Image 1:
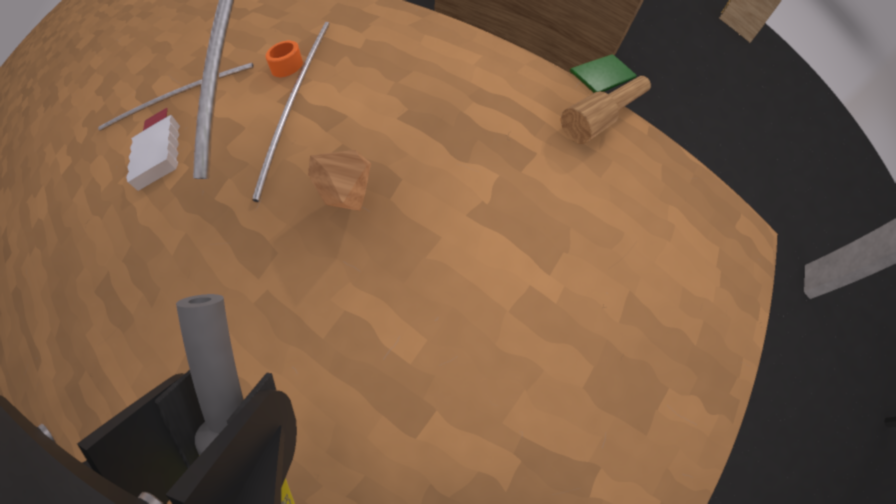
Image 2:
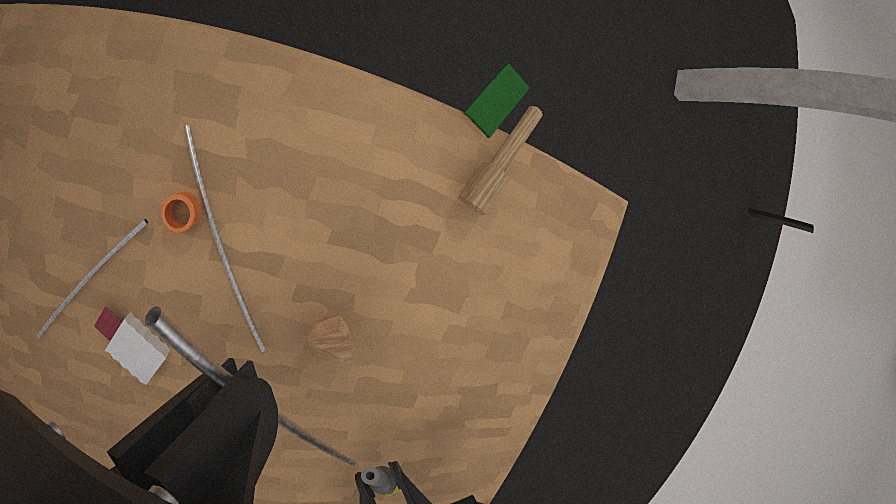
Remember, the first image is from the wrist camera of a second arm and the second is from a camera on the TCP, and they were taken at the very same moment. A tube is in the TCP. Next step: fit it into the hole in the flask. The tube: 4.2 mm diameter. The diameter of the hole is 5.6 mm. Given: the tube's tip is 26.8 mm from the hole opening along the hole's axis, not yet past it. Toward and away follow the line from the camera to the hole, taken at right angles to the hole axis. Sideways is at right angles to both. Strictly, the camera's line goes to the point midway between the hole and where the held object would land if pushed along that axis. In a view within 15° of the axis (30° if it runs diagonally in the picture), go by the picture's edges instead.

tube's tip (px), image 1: [201, 178]
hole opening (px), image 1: [199, 300]
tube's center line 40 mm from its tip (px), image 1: [221, 20]
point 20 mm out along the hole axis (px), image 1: [191, 208]
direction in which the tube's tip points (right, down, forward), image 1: [-0.02, 0.99, 0.14]
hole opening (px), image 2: [370, 475]
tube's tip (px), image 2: [352, 462]
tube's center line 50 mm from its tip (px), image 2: [322, 445]
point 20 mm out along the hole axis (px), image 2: [361, 472]
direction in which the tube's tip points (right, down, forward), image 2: [0.01, 0.67, 0.74]
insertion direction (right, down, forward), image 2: [0.03, 0.66, 0.75]
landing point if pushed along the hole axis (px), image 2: [364, 468]
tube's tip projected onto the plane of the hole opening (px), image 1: [209, 293]
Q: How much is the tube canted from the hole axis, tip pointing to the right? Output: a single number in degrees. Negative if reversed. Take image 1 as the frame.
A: -1
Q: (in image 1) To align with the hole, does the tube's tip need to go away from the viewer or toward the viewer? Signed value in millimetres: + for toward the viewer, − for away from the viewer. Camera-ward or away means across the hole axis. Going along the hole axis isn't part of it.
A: 5.4
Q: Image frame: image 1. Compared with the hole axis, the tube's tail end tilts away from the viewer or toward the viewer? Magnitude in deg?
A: toward, 1 degree
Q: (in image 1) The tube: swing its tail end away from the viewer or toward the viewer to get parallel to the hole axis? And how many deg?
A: away, 1 degree
